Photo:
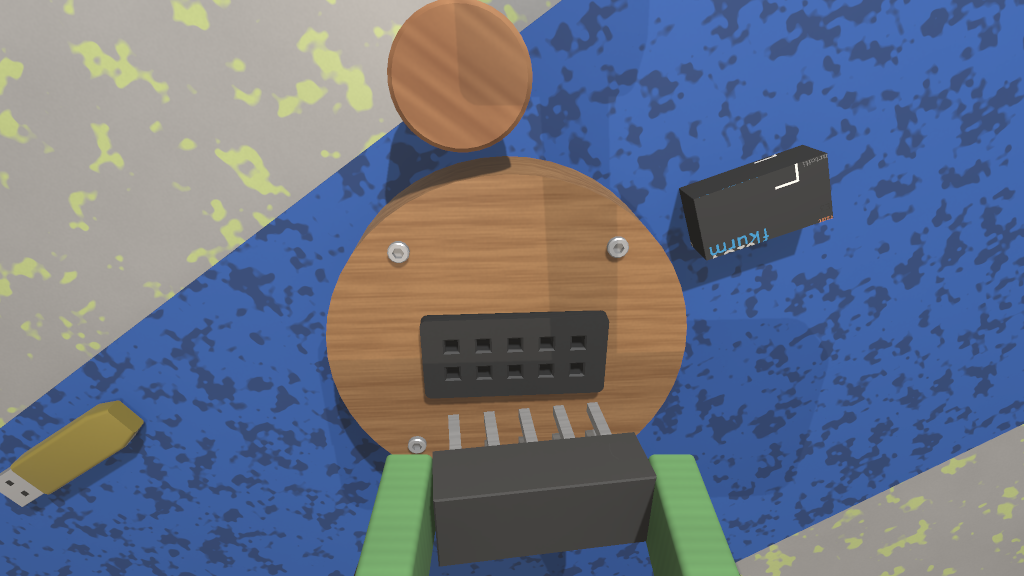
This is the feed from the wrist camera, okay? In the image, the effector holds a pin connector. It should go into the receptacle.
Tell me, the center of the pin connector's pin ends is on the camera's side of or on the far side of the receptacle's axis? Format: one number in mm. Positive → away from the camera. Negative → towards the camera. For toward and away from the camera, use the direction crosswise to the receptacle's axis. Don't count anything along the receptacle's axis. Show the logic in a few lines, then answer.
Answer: Leading end at [523, 426], receptacle at [515, 358]
Gap along the axis ≈ 17.0 mm
Pushed straight in, it lands at [518, 384]
Its miss has a component of 25.8 px away from the camera
Scale that way ≈ 3.26 px/mm
Offset = 25.8 / 3.26 = 7.9 mm
So: 7.9
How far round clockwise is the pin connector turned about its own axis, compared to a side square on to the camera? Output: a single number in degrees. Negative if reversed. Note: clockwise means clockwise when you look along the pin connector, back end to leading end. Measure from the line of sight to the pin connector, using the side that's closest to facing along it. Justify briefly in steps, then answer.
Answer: Across its leading end, its midline runs from [449, 433] to [595, 420]
Square to the camera, that would run from [451, 444] to [595, 408]
So it's rolled about 11° clockwise
So: 11
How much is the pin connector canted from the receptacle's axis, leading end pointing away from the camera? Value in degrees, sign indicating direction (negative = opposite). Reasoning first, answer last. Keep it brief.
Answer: If it were straight, the pin connector would be seen about 40° from end-on
It's seen about 40° from end-on
Its back end leans 40 - 40 = 0°
So: 0
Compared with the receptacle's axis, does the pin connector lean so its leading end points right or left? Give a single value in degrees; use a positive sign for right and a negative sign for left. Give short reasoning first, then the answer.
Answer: Leading end at [523, 426]
20 mm back along its center line: [539, 492]
If it were straight, that would be at [531, 492]
The difference has a component of 7.9 px right
At about 5.03 px/mm, that's 7.9 / 5.03 = 1.6 mm
Its back end leans asin(1.6 / 20) = 5° that way, so its leading end points left
So: -5
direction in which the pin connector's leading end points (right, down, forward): [-0.14, -0.42, 0.90]
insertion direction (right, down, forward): [-0.06, -0.42, 0.90]
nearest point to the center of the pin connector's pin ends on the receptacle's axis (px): [520, 399]
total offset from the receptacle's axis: 7.9 mm
